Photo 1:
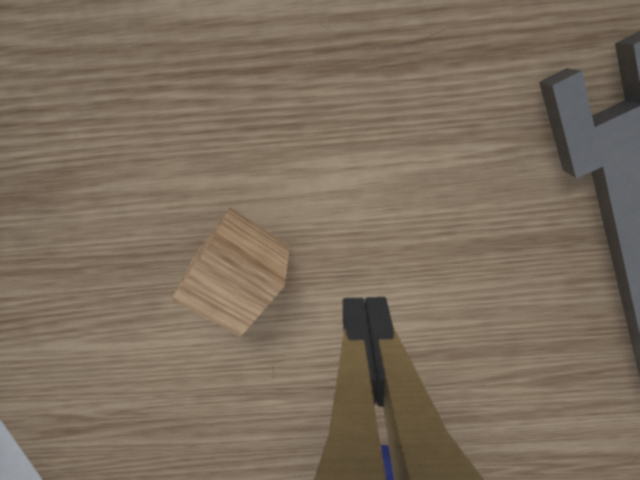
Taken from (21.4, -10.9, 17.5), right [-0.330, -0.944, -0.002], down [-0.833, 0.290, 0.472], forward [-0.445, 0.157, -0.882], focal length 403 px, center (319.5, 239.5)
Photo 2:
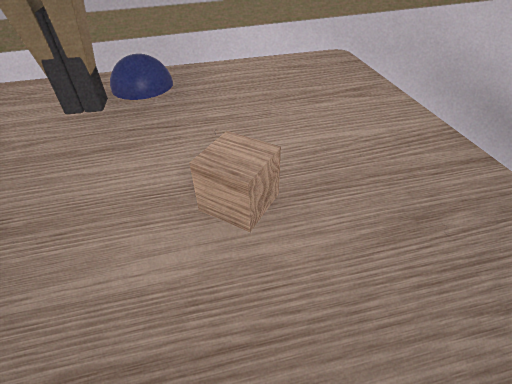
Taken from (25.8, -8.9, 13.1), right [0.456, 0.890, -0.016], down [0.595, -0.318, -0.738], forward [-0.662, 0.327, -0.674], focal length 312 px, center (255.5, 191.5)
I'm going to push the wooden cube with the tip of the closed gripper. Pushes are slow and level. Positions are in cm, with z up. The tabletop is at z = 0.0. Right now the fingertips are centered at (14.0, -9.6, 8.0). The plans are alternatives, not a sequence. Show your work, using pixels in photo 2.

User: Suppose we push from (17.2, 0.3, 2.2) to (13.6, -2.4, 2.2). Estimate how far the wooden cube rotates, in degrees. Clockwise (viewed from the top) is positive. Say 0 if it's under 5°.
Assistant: Center of mass: (238, 179)
Path: (342, 192) to (262, 168)
Looking along the push, its line passes 1.0 cm right of the center of mass.
Pushing on the right turns it counterclockwise.
Answer: -22

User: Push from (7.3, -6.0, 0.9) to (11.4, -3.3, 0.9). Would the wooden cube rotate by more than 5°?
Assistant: Center of mass: (238, 179)
Path: (173, 149) to (233, 170)
Looking along the push, its line passes 1.4 cm left of the center of mass.
Pushing on the left turns it clockwise.
Answer: Yes

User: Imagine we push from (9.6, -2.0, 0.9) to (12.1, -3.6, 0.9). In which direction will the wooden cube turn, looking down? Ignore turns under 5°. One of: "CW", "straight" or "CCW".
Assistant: Center of mass: (238, 179)
Path: (241, 151) to (233, 178)
Looking along the push, its line passes 0.5 cm right of the center of mass.
Pushing on the right turns it counterclockwise.
Answer: CCW

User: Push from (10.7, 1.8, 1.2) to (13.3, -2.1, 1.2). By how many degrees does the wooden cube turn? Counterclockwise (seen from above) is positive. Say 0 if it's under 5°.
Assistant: Center of mass: (238, 179)
Path: (297, 139) to (264, 178)
Looking along the push, its line passes 1.0 cm left of the center of mass.
Pushing on the left turns it clockwise.
Answer: -15

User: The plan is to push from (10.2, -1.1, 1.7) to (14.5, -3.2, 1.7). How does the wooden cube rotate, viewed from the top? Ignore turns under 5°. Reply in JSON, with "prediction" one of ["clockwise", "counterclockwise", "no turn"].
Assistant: Center of mass: (238, 179)
Path: (256, 141) to (258, 190)
Looking along the push, its line passes 1.1 cm left of the center of mass.
Pushing on the left turns it clockwise.
Answer: {"prediction": "clockwise"}

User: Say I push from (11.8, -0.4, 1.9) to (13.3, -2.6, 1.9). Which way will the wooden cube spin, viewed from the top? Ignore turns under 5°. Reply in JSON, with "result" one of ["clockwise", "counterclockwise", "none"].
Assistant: Center of mass: (238, 179)
Path: (277, 147) to (256, 171)
Looking along the push, its line passes 0.7 cm left of the center of mass.
Pushing on the left turns it clockwise.
Answer: {"result": "clockwise"}
